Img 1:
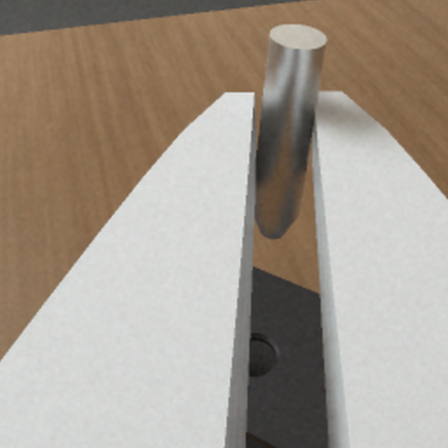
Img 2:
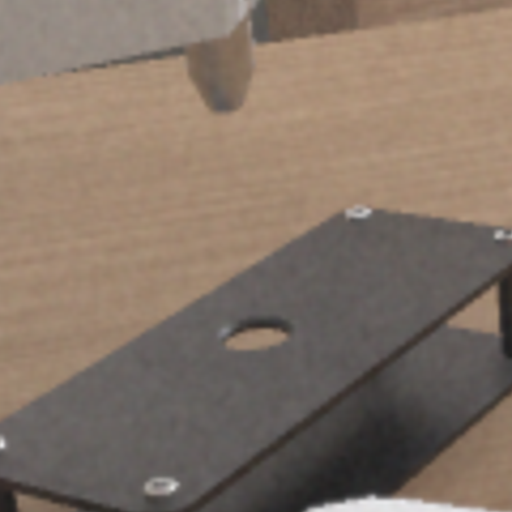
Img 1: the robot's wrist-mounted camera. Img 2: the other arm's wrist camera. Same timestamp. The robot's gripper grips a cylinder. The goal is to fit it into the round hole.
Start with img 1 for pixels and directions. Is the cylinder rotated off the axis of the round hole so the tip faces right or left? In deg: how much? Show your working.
Tip at [272, 230]
30 mm back along its center line: [288, 112]
If it were straight, that would be at [277, 113]
The difference has a component of 11.0 px right
At about 5.15 px/mm, that's 11.0 / 5.15 = 2.1 mm
Its top leans asin(2.1 / 30) = 4° that way, so its tip points left
=> Left, 4°

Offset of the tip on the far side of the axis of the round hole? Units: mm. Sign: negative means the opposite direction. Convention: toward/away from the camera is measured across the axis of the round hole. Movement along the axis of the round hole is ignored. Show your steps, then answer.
Img 1: tip at [272, 230], round hole at [254, 354]
Img 2: tip at [225, 106], round hole at [255, 333]
Let g be the gap along the axis, d the offset away from img 1's camera, and s the offset to the right in img 1
s ≈ 3.1 mm
In img 1 it looks 24.4 mm out along the axis: 0.61 g + 0.79 d - 0.01 s = 24.4
In img 2 it looks 35.1 mm out along the axis: 0.91 g - 0.09 d - 0.39 s = 35.1
Solving: g = 39.9 mm, d = 0.1 mm
=> 0.1

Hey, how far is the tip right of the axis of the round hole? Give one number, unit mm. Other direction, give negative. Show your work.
Tip at [272, 230], round hole at [254, 354]
Gap along the axis ≈ 39.7 mm
Pushed straight in, it lands at [267, 353]
Its miss has a component of 12.7 px right
Scale that way ≈ 4.11 px/mm
Offset = 12.7 / 4.11 = 3.1 mm
=> 3.1

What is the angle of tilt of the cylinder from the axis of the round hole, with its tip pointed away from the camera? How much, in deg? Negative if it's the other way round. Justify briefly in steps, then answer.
If it were straight, the cylinder would be seen about 47° from end-on
It's seen about 48° from end-on
Its top leans 48 - 47 = 1° away from the camera, so its tip points toward the camera
=> -1
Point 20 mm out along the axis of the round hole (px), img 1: [256, 295]
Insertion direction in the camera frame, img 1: [-0.02, 0.88, 0.47]
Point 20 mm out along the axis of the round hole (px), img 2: [241, 218]
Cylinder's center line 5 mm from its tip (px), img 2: [222, 76]
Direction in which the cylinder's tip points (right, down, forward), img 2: [0.07, 0.92, 0.38]
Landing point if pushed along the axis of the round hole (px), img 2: [253, 341]
